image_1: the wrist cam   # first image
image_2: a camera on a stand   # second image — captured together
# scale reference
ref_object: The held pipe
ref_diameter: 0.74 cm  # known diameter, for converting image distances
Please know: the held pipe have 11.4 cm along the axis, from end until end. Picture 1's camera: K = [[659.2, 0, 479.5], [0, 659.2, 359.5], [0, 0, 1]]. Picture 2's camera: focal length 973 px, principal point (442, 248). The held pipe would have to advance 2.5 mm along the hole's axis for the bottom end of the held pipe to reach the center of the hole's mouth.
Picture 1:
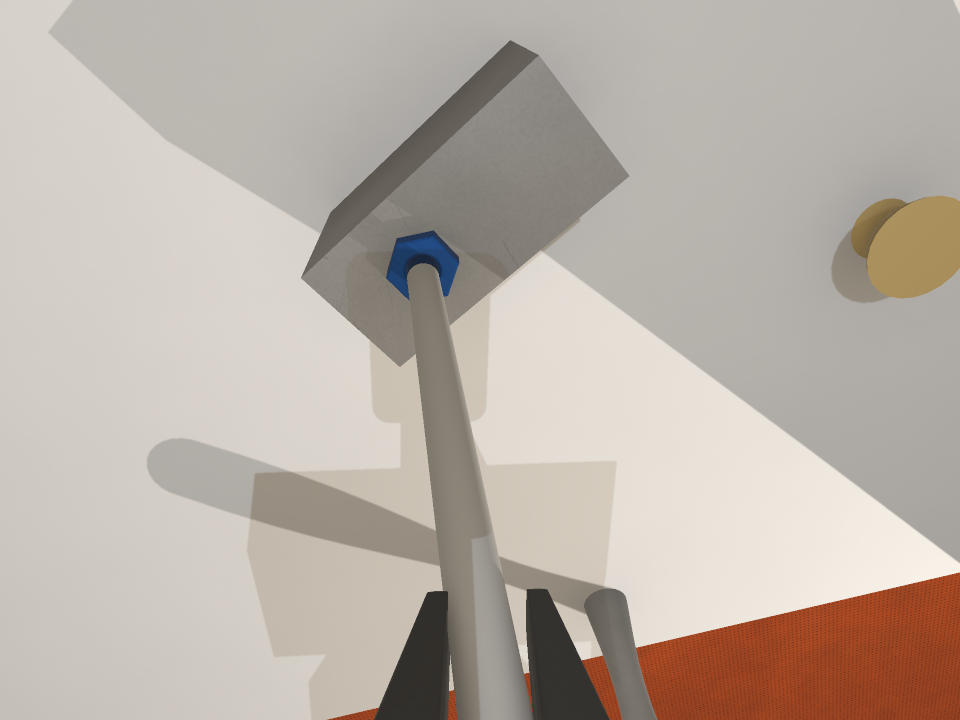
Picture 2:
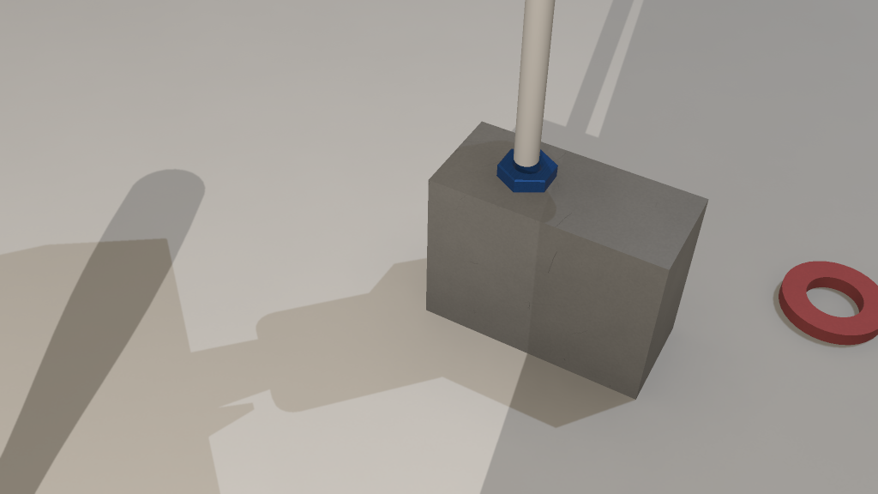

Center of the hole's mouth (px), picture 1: (422, 271)
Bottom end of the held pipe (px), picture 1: (423, 278)
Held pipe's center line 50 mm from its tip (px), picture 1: (443, 402)
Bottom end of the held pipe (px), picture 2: (526, 158)
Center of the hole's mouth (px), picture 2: (527, 164)
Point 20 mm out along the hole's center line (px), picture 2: (534, 107)
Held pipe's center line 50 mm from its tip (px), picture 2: (539, 10)
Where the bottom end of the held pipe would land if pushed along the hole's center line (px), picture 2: (525, 164)
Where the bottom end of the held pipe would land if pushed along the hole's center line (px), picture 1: (423, 274)

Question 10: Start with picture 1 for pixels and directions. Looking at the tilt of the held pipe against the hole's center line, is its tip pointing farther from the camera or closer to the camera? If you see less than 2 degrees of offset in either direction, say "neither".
Closer

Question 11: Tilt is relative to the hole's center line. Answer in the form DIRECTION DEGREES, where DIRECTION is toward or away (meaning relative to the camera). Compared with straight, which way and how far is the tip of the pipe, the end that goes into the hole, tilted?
toward 3

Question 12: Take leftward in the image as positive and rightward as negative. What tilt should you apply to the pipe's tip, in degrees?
-4°

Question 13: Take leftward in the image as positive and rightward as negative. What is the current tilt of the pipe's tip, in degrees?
4°

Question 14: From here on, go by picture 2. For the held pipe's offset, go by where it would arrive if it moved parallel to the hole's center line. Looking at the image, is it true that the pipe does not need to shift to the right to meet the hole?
No
